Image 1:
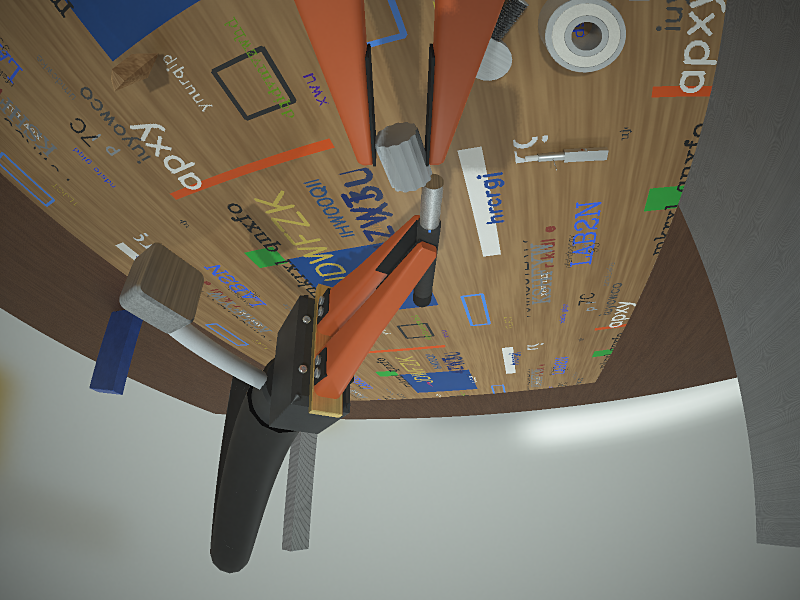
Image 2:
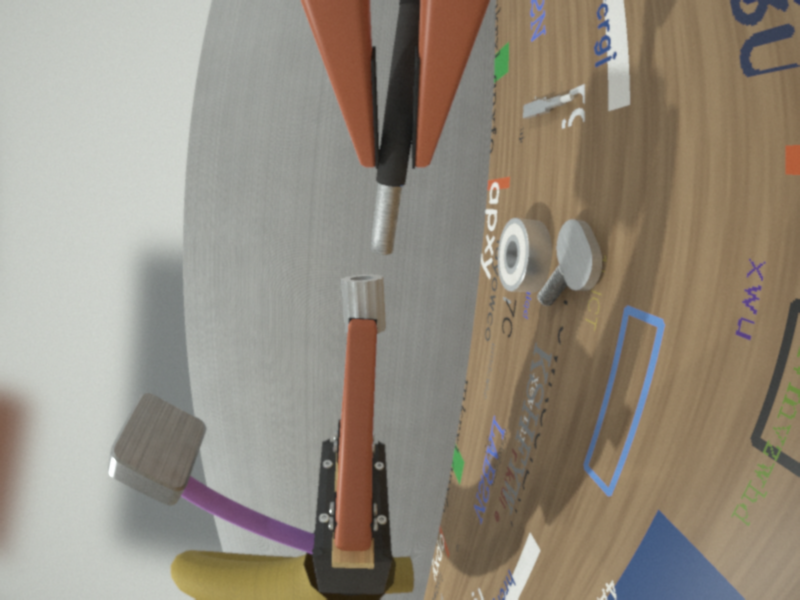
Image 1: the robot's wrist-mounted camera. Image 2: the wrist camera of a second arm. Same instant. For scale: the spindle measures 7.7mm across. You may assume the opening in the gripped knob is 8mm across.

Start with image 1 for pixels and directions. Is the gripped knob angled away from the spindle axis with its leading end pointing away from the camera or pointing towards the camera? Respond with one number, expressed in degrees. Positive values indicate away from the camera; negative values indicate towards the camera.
-8
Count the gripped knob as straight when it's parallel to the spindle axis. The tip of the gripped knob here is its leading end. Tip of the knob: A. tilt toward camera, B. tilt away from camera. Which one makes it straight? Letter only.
B
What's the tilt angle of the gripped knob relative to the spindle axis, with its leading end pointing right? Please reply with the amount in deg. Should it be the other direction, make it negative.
18
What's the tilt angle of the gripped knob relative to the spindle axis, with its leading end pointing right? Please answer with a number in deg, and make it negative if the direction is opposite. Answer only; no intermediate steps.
18
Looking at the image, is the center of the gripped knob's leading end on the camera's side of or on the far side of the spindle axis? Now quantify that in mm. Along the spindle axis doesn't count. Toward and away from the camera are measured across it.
6.5 mm to the camera's side
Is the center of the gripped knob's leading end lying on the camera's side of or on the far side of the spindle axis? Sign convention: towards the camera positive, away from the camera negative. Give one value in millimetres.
6.5
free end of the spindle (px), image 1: (433, 181)
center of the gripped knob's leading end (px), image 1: (411, 178)
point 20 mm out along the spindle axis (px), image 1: (436, 137)
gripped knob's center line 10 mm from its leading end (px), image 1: (402, 154)
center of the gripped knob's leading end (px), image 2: (362, 278)
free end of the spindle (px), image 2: (381, 250)
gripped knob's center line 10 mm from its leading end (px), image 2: (363, 307)
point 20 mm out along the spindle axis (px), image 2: (375, 301)
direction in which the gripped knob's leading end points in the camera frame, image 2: [-0.04, -0.98, -0.20]
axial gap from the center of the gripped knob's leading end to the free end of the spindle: 7.3 mm
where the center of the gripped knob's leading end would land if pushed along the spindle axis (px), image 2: (364, 257)
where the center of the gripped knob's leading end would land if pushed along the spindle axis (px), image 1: (411, 193)
